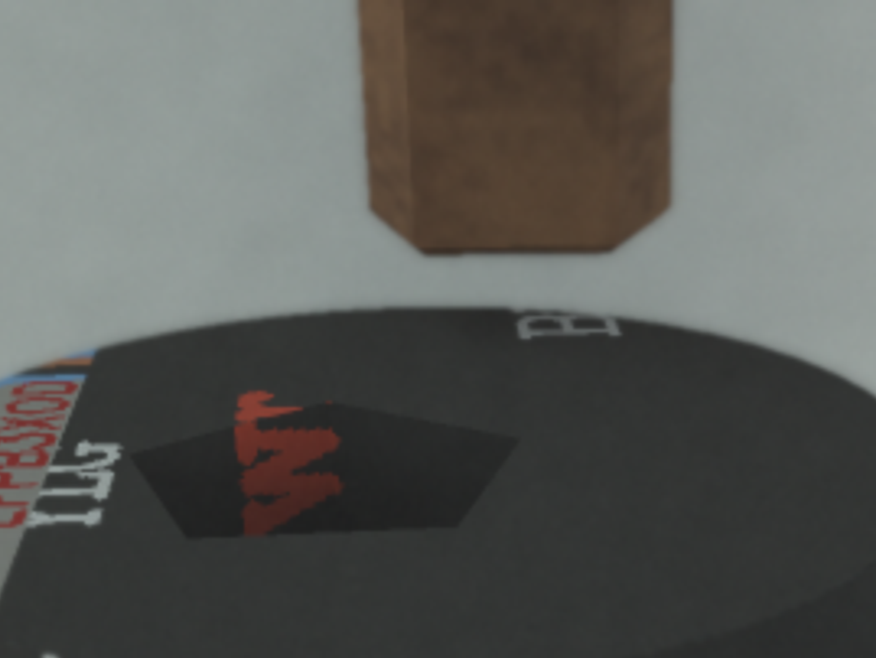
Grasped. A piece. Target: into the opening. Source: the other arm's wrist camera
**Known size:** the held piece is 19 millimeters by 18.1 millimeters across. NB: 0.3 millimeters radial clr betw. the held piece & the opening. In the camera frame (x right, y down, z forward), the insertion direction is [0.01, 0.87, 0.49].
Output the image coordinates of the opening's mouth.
(325, 468)

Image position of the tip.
(519, 229)

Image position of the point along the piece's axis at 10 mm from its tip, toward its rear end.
(515, 57)

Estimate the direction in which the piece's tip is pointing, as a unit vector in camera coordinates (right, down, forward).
[0.01, 0.89, 0.46]

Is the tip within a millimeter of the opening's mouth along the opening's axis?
no

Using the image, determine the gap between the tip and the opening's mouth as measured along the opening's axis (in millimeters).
4.4

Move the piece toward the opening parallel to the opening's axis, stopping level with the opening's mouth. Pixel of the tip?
(521, 300)

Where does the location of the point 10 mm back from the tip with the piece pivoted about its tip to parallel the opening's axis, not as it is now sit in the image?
(515, 58)

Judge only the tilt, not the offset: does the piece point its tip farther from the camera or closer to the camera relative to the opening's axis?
closer

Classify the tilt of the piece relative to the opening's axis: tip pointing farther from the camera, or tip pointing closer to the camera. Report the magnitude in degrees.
2° closer

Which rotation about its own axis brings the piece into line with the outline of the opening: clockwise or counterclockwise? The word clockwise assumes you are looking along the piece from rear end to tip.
counterclockwise

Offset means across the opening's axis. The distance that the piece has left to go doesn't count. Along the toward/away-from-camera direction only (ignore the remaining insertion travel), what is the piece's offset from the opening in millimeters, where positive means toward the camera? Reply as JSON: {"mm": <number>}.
{"mm": -29.1}

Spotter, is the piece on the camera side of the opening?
No
